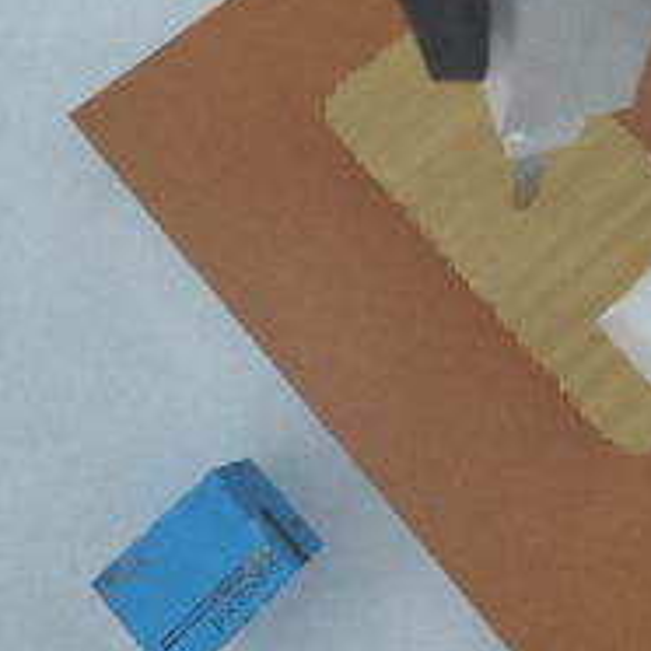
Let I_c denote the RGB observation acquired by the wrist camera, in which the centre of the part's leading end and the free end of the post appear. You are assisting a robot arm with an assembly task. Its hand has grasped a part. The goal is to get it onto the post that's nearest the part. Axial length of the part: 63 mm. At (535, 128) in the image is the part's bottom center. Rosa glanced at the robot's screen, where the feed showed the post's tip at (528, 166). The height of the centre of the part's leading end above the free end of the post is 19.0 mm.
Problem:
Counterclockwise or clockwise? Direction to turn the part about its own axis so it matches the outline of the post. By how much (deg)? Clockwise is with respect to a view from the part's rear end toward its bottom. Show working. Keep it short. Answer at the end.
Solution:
Across its bottom, its midline runs from (500, 136) to (569, 120)
Matched to the post, that would run from (508, 150) to (561, 107)
So it's rolled about 27° clockwise
=> Counterclockwise, 27 degrees
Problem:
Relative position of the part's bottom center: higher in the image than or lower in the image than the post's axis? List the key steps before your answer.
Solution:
Bottom at (535, 128), post at (528, 166)
Gap along the axis ≈ 19.0 mm
Pushed straight on, it lands at (532, 156)
Its miss has a component of 9.7 px up in the image
Scale that way ≈ 5.11 px/mm
Offset = 9.7 / 5.11 = 1.9 mm
=> Higher
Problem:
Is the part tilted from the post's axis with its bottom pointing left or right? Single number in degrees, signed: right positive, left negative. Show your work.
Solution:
Bottom at (535, 128)
30 mm back along its center line: (556, 51)
If it were straight, that would be at (541, 64)
The difference has a component of 14.7 px right
At about 7.46 px/mm, that's 14.7 / 7.46 = 2.0 mm
Its rear end leans asin(2.0 / 30) = 4° that way, so its bottom points left
=> -4
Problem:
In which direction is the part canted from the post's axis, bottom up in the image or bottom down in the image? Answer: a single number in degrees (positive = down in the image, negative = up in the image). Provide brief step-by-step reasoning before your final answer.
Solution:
Bottom at (535, 128)
30 mm back along its center line: (556, 51)
If it were straight, that would be at (541, 64)
The difference has a component of 14.0 px up in the image
At about 6.99 px/mm, that's 14.0 / 6.99 = 2.0 mm
Its rear end leans asin(2.0 / 30) = 4° that way, so its bottom points down in the image
=> 4
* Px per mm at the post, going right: 5.3
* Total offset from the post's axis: 2.1 mm
